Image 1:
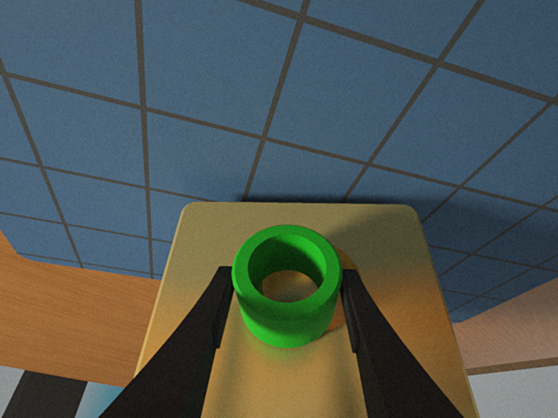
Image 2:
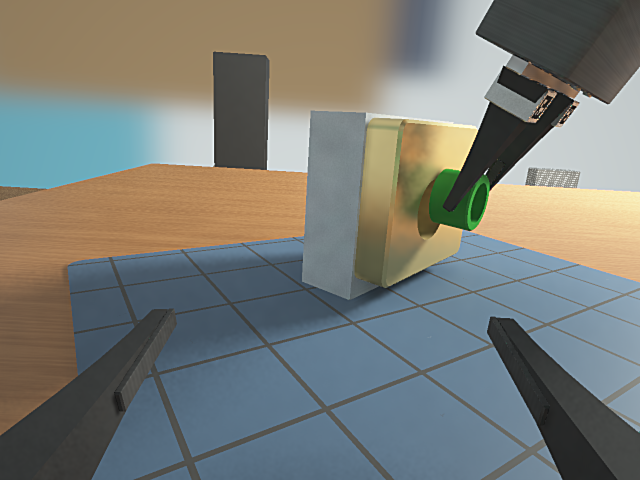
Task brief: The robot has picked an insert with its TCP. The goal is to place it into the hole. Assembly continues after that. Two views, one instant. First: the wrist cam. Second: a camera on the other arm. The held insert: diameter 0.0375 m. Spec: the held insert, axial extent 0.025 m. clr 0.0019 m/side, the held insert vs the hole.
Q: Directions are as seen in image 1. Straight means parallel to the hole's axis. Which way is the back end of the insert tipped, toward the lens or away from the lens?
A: Away from the lens

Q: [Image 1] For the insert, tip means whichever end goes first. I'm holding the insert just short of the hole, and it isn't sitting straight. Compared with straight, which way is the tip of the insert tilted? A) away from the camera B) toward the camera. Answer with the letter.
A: B

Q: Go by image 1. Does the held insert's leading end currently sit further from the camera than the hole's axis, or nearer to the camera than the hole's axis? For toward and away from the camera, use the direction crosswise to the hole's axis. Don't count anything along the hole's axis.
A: nearer

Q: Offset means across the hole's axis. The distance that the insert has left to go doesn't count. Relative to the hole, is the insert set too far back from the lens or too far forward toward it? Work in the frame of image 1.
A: Too far forward toward the lens, 9.2 mm.
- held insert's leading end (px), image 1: [287, 299]
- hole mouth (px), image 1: [312, 281]
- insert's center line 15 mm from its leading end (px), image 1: [287, 280]
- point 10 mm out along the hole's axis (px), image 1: [313, 269]
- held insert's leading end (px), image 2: [441, 195]
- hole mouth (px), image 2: [432, 209]
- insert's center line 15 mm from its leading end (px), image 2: [463, 200]
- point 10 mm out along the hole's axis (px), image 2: [446, 212]
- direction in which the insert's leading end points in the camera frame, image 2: [-0.76, -0.26, 0.59]
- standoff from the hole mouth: 0.9 mm
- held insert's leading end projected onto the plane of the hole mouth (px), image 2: [440, 195]
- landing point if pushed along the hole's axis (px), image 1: [287, 300]
